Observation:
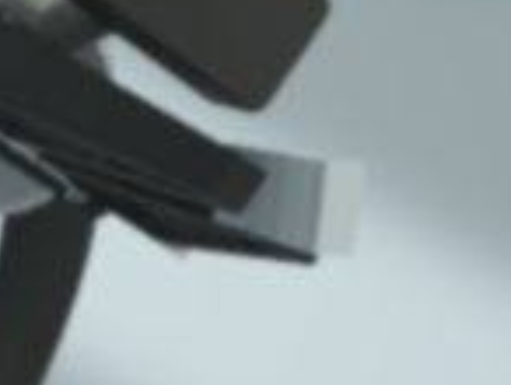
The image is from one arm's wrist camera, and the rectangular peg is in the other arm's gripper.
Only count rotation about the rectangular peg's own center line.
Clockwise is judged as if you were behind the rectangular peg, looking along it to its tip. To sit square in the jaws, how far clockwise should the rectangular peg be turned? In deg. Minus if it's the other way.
-28.1
